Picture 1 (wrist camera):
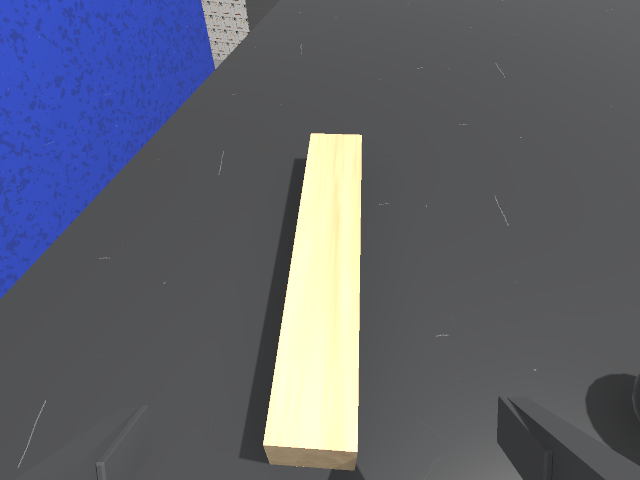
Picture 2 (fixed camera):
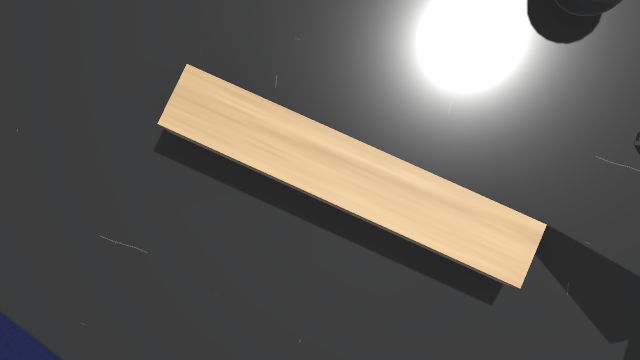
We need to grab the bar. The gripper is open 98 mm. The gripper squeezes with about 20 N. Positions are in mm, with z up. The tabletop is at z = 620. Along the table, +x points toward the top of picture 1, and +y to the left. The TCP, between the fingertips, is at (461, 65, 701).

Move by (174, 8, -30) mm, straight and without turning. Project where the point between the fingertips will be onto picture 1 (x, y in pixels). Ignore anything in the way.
(309, 147)

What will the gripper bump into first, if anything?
Nothing
